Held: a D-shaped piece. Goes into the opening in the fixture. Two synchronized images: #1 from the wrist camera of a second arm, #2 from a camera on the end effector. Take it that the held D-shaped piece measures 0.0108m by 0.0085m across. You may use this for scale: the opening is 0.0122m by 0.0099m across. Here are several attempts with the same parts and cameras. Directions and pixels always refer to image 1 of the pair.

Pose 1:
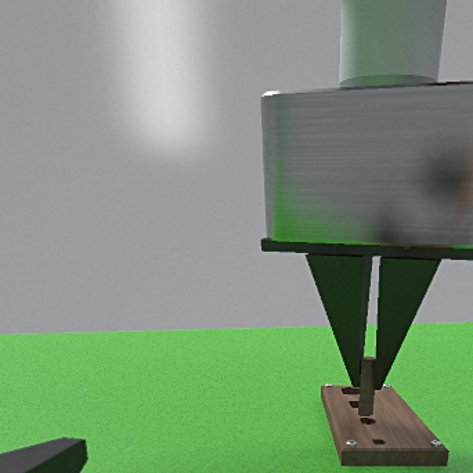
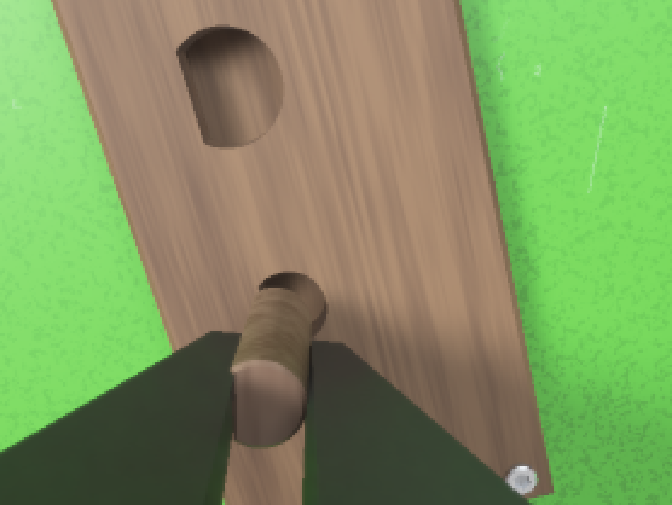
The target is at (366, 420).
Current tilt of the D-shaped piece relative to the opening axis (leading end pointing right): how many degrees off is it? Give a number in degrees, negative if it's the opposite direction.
0
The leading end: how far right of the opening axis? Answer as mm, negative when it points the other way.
-2
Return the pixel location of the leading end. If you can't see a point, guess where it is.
(363, 414)
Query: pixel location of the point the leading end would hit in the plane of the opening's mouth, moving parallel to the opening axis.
(363, 420)

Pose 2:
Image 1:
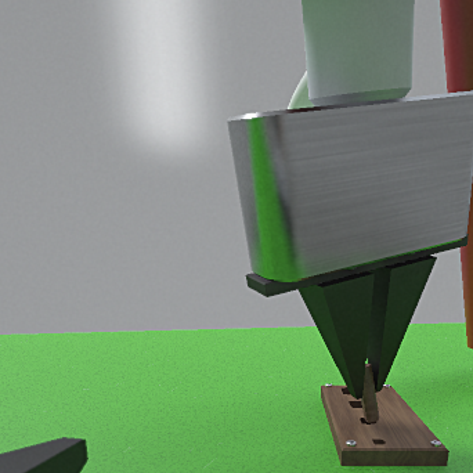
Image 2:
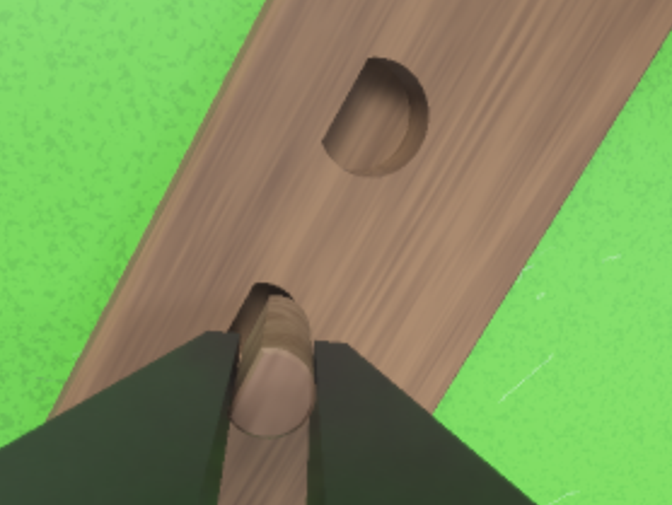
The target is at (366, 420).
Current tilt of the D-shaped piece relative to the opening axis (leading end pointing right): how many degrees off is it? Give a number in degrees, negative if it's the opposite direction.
13
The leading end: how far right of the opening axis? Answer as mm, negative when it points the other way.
2
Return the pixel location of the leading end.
(370, 419)
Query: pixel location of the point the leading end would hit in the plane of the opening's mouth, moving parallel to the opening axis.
(370, 421)

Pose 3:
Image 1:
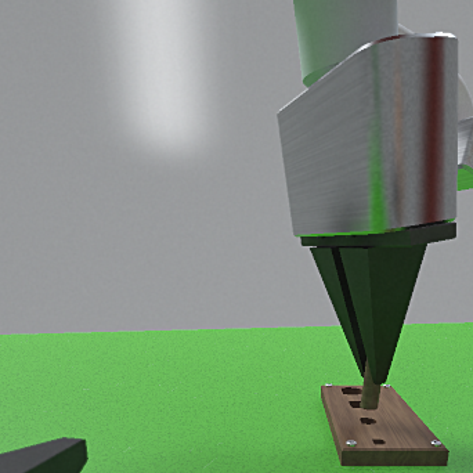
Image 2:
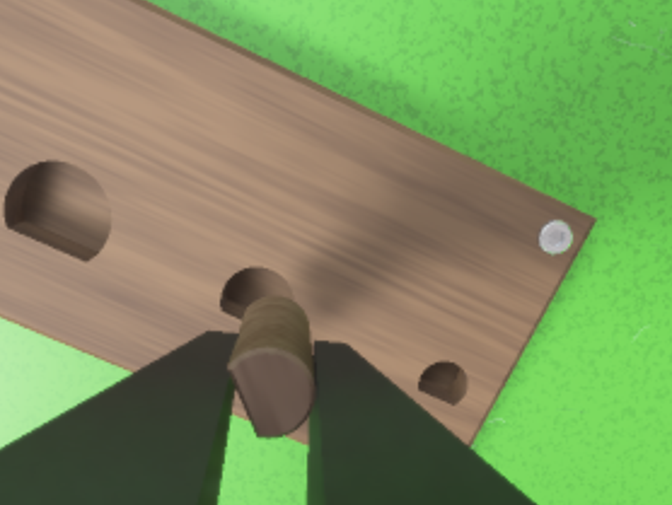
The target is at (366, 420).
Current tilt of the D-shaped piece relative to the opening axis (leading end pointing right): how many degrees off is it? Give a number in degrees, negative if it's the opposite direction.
-4
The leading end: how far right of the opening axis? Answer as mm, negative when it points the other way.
1
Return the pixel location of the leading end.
(368, 407)
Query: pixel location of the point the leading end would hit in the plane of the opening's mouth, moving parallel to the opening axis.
(367, 423)

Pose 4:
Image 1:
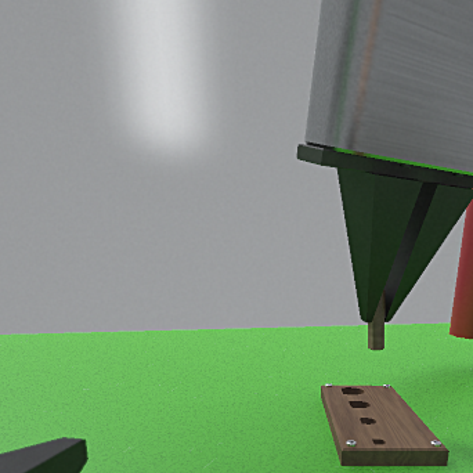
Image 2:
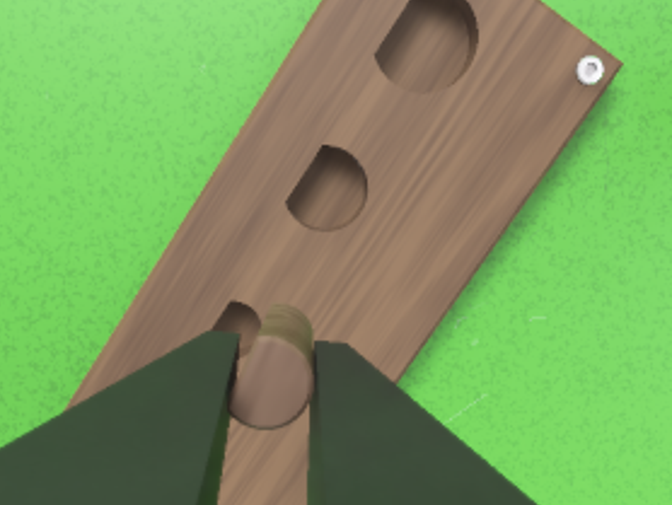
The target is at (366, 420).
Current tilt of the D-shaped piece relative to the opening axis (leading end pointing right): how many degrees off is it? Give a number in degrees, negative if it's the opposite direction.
4
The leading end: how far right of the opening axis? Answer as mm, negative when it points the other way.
2
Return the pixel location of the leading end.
(375, 349)
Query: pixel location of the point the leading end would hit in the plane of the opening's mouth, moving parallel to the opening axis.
(369, 414)
